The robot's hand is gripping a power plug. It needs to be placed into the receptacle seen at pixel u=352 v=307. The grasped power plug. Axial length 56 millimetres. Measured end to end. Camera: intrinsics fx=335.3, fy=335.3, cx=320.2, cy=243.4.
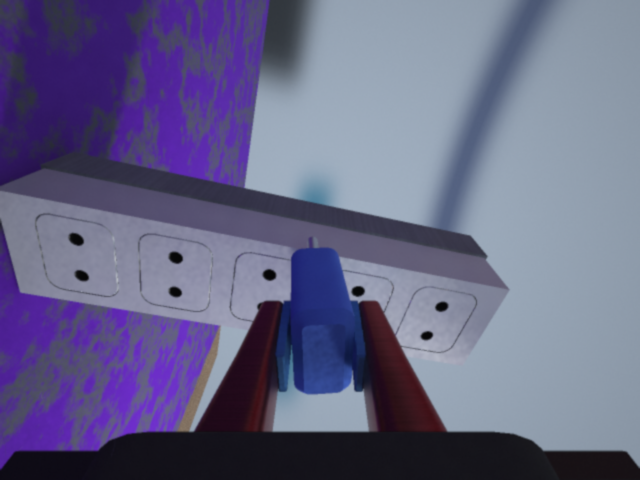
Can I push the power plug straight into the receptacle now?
Not yet. Swing the power plug's back end 4.7° to the left, pivoting on its tip. Twist it 12.7° clockwise, as seen from its back end. Shift the power plug 1.69 cm to the right and 2.80 cm further from the camera. Then slide it straight in.
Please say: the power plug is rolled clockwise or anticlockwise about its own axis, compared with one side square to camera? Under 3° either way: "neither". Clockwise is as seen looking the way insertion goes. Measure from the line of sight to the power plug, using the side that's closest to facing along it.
clockwise
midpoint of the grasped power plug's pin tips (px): (312, 260)
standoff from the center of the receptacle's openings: 0.19 cm
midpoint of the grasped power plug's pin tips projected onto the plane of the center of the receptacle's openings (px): (312, 258)
